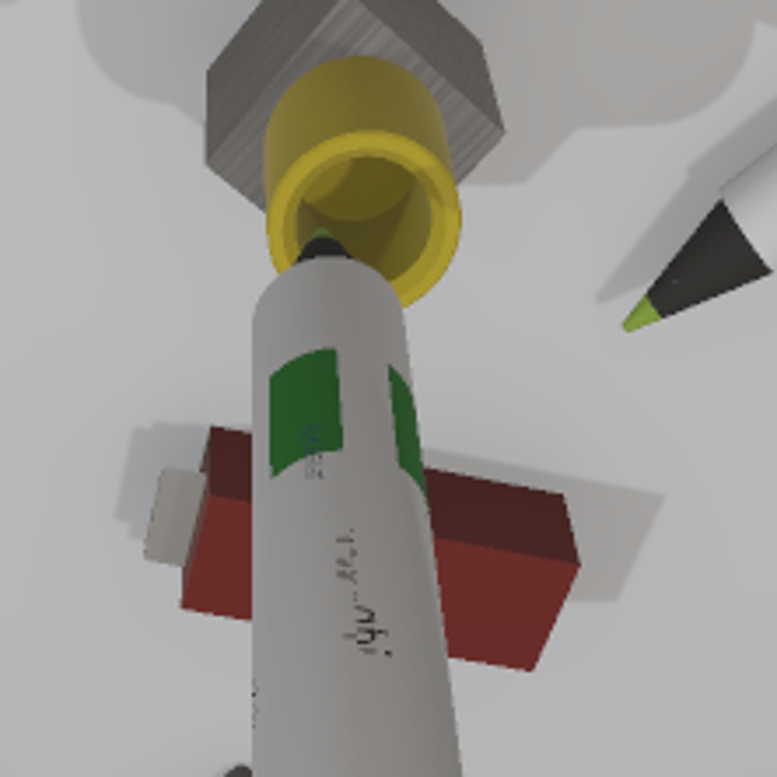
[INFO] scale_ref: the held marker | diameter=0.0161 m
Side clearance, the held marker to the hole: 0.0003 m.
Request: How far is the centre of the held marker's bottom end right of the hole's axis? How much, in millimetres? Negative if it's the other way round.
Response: -5.0
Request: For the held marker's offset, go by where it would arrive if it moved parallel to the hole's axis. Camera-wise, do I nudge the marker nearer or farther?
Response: farther
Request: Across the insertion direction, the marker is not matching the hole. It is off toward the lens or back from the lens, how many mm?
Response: Toward the lens, 5.6 mm.
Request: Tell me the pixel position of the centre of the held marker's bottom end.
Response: (321, 234)
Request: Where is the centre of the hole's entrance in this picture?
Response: (364, 230)
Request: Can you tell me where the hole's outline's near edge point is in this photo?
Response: (357, 162)
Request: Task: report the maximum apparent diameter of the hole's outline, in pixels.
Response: 140 px
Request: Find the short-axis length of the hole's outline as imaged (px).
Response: 130 px
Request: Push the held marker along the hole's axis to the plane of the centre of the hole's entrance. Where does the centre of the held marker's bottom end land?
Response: (317, 191)
